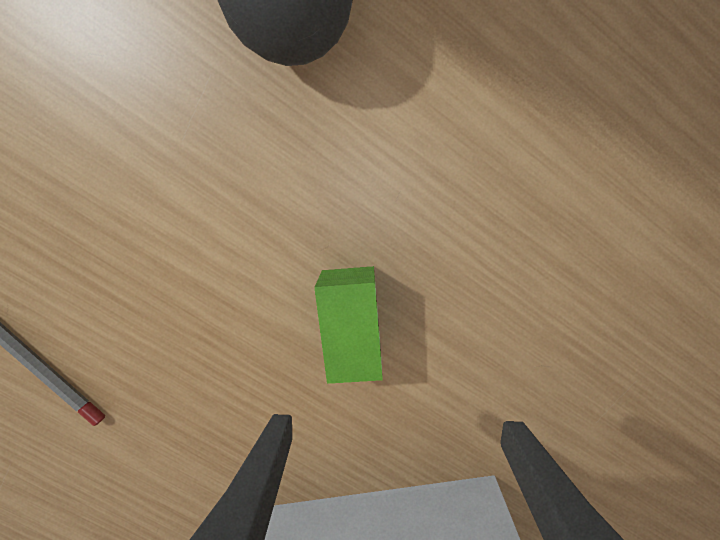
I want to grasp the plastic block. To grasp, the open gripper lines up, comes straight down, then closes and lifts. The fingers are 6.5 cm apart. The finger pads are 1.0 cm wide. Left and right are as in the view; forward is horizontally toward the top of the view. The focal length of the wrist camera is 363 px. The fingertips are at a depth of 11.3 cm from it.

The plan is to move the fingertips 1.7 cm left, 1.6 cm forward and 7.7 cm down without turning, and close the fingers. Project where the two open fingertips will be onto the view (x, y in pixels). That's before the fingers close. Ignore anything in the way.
(287, 292) and (416, 295)

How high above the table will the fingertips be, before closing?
1.2 cm

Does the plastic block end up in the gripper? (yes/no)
yes

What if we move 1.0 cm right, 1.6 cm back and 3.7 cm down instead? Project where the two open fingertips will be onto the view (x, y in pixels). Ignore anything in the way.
(336, 397) and (490, 402)

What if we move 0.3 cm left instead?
(283, 426) and (493, 432)
